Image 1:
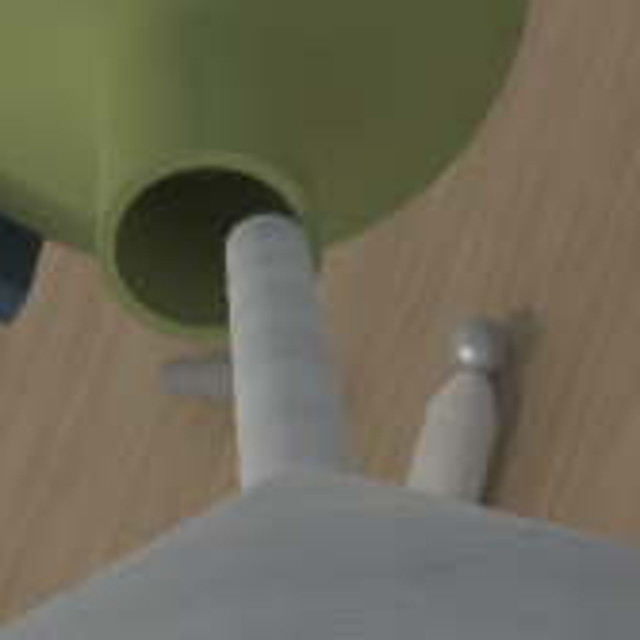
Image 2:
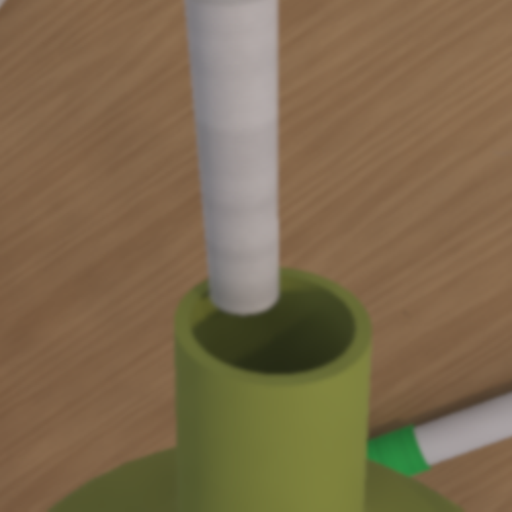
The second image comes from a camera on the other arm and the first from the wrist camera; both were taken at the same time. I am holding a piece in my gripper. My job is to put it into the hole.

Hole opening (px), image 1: (209, 248)
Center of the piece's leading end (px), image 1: (266, 249)
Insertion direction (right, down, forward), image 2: [0.03, 0.94, 0.33]
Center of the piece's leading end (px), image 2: (244, 293)
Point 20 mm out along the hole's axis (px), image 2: (274, 118)
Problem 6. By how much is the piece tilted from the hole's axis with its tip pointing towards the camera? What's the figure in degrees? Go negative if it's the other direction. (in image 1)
-2
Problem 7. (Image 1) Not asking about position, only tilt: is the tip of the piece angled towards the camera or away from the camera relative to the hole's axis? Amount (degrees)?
2 deg away
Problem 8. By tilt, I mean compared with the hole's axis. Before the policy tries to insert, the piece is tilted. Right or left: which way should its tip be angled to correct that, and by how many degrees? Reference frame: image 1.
Right, 2 degrees
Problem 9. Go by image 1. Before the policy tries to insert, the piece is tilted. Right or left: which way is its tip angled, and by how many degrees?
Left, 2 degrees
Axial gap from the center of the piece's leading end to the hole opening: 0.3 mm
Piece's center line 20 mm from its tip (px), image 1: (290, 417)
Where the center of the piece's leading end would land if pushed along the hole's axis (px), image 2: (244, 296)
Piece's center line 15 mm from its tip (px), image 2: (237, 147)
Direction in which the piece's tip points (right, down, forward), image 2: [0.07, 0.94, 0.32]
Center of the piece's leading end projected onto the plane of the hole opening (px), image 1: (266, 247)
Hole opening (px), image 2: (272, 321)
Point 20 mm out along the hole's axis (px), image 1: (216, 423)
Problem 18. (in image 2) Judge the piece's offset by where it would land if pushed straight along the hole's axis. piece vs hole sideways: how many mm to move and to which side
2.5 mm, right
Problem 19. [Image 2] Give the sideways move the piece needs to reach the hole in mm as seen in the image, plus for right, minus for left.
+2.5 mm
